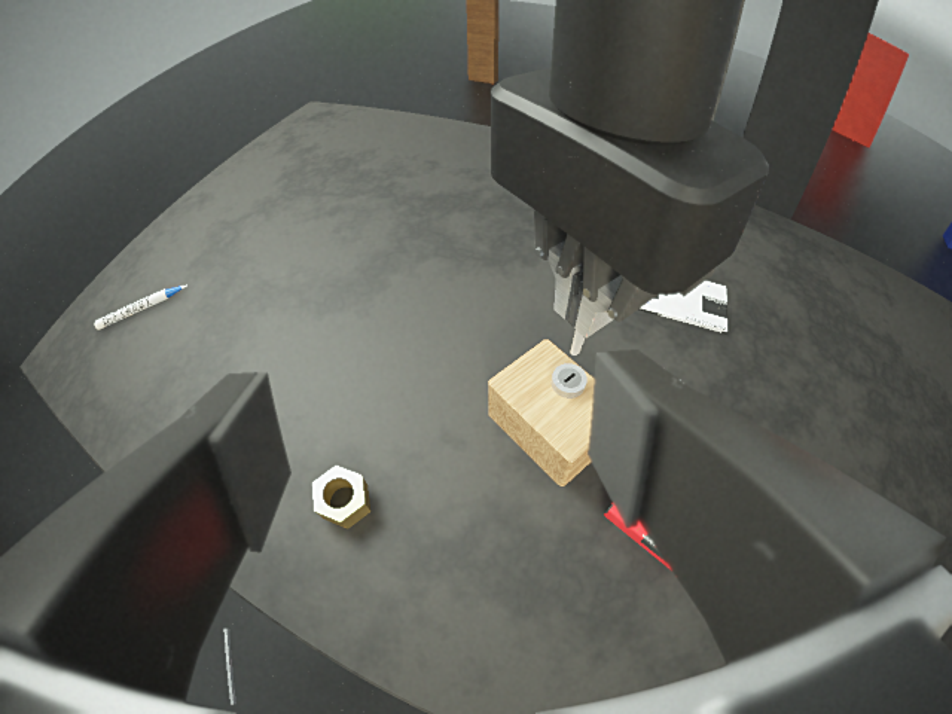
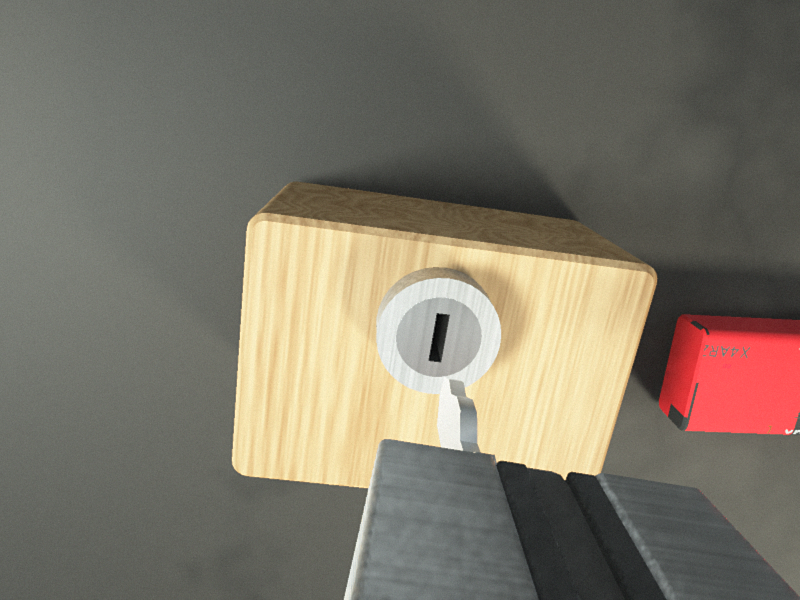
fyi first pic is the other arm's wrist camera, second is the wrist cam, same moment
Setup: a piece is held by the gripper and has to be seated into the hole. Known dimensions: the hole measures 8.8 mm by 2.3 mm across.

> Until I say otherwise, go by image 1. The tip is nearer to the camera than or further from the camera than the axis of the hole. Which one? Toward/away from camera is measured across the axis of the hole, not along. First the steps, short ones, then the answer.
Image 1: tip at (576, 353), hole at (569, 377)
Image 2: tip at (449, 386), hole at (438, 338)
Let g be the gap along the axis, d the offset away from image 1's camera, and s the offset to the right in image 1
s ≈ 0.1 mm
In image 1 it looks 14.3 mm out along the axis: 0.56 g + 0.83 d = 14.3
In image 2 it looks 6.6 mm out along the axis: 0.39 g - 0.91 d - 0.14 s = 6.6
Solving: g = 22.2 mm, d = 2.2 mm
Final answer: Further
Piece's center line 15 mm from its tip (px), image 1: (580, 337)
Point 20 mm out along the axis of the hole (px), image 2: (453, 394)
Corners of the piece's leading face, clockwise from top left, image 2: (444, 377), (458, 379), (454, 396), (439, 394)
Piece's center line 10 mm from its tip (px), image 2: (458, 426)
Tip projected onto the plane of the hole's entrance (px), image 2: (434, 326)
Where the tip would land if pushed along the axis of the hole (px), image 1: (570, 374)

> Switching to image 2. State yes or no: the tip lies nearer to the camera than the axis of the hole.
Yes

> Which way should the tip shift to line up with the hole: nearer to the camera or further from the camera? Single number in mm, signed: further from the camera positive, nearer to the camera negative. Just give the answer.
+2.3
